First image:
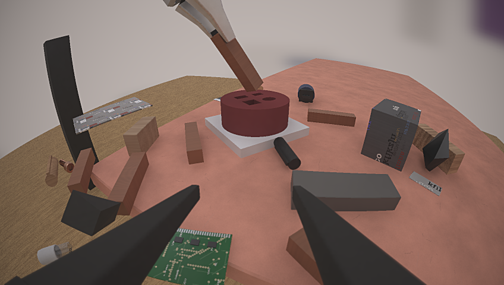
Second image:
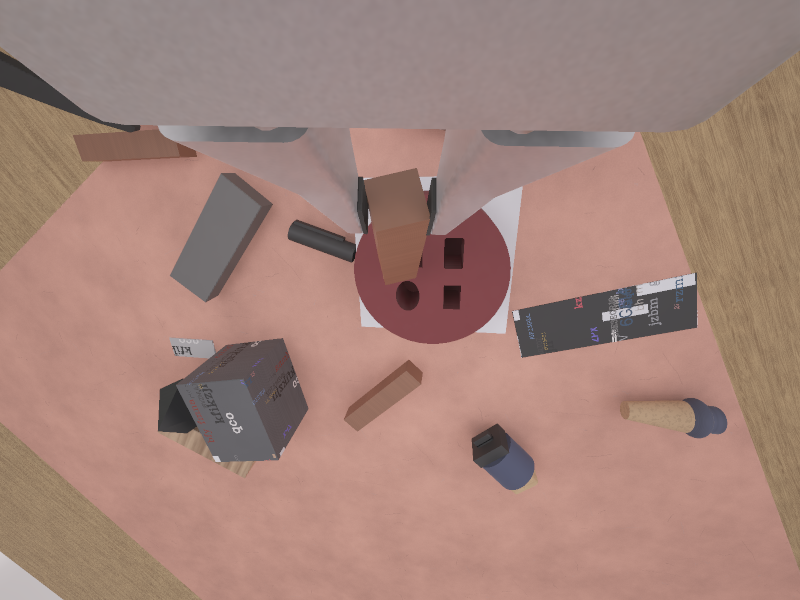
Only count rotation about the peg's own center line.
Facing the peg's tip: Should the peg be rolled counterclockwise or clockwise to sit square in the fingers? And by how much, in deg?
15 deg counterclockwise
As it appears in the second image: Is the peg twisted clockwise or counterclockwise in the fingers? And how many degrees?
15 deg counterclockwise
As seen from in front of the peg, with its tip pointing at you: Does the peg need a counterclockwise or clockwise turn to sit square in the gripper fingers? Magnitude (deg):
15 deg counterclockwise
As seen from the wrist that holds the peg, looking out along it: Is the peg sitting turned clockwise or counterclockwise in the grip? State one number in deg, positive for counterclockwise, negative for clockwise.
15
